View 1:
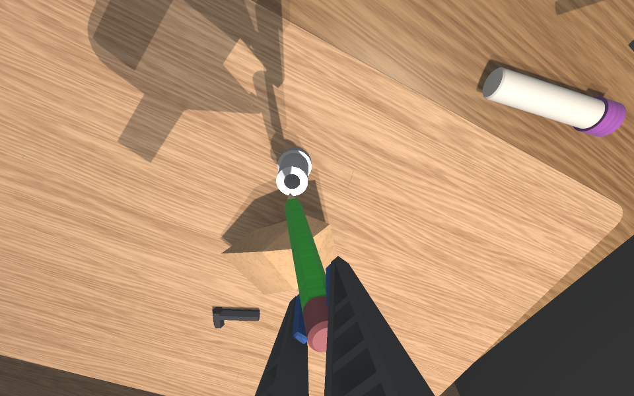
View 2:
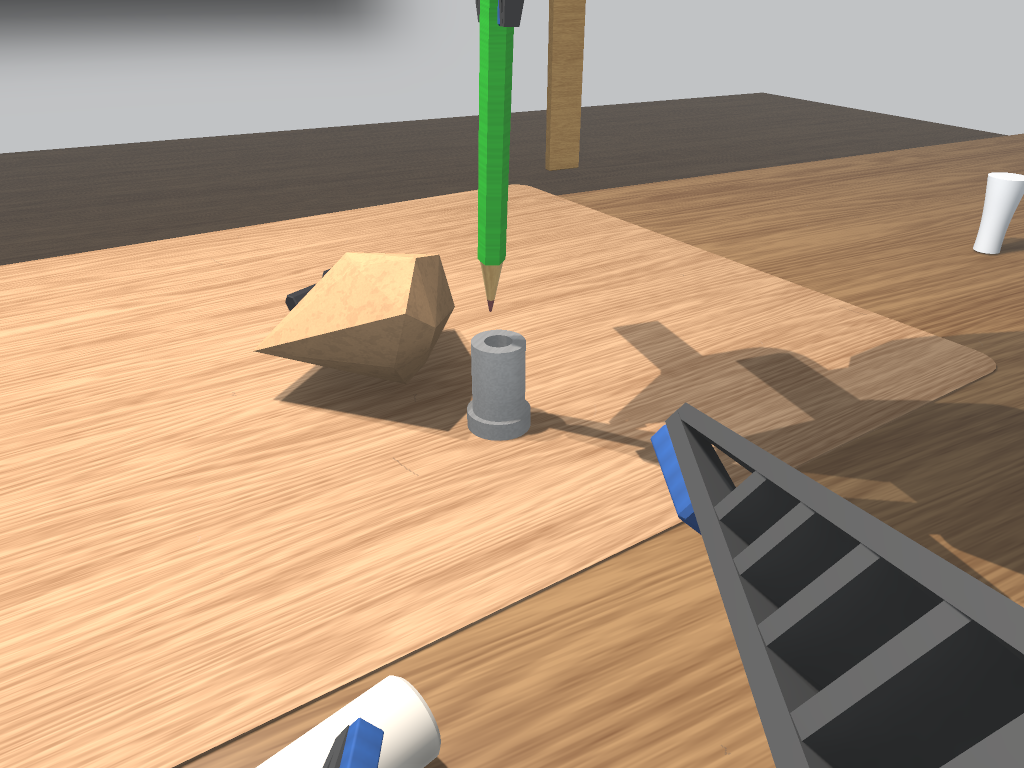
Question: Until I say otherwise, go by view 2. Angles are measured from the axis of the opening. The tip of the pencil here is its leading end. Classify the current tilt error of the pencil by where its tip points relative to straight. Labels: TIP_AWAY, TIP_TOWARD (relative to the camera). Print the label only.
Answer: TIP_AWAY
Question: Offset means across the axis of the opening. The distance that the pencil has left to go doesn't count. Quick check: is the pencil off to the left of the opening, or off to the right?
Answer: It's off to the left.
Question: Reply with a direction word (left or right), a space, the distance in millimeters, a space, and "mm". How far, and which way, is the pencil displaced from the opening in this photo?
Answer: left 2.5 mm
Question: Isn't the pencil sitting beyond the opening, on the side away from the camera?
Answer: Yes
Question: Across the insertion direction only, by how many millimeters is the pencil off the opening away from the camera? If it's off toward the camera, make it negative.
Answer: +2.4 mm
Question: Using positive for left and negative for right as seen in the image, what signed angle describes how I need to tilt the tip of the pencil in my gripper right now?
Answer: -2°
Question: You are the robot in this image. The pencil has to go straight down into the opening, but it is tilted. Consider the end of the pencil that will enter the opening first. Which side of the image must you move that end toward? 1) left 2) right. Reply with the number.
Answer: 2
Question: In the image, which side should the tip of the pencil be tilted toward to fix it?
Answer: Right
